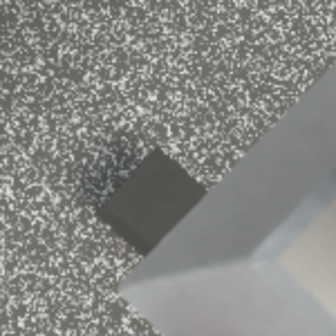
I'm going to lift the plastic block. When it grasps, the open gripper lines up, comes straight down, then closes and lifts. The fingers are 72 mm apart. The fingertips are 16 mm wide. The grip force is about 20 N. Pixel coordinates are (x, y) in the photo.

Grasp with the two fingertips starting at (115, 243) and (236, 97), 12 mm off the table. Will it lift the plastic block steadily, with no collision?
Yes.
